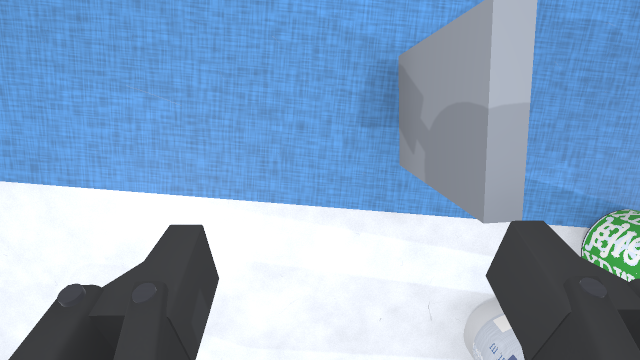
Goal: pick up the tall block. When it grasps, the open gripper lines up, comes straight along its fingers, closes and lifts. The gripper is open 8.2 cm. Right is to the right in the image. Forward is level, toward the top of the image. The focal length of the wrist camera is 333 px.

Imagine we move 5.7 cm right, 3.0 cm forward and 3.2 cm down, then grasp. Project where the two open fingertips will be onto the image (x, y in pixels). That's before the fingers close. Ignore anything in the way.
(390, 139) and (616, 137)

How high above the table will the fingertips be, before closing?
9.6 cm

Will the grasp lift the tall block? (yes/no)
yes
